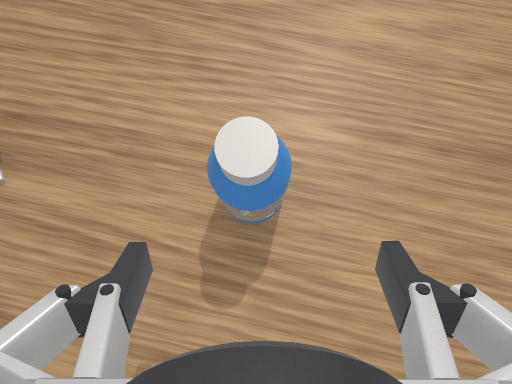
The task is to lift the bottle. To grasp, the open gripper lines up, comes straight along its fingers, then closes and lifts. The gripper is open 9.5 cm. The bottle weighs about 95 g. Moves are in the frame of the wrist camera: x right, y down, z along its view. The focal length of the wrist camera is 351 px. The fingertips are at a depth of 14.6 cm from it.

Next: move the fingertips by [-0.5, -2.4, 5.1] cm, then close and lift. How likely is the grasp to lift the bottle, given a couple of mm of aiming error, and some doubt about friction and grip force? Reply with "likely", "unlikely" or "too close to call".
likely

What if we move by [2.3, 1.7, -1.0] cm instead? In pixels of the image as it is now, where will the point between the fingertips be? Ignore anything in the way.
[324, 305]

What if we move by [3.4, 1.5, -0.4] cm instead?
[346, 293]

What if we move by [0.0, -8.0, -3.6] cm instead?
[265, 21]
